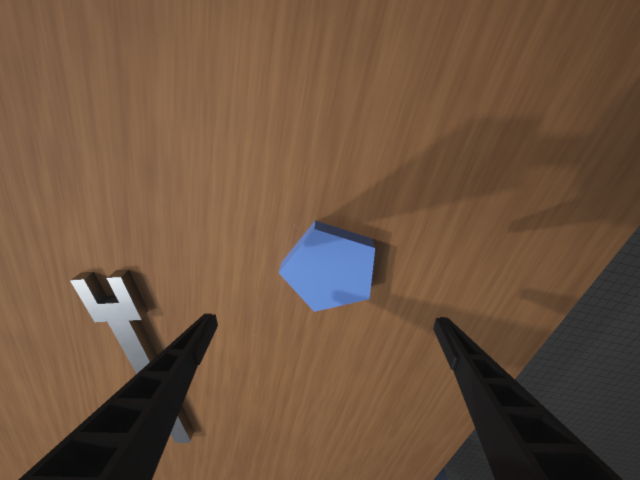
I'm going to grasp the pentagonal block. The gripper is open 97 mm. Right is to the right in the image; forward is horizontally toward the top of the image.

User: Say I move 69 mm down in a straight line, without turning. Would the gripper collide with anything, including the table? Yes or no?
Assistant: Yes
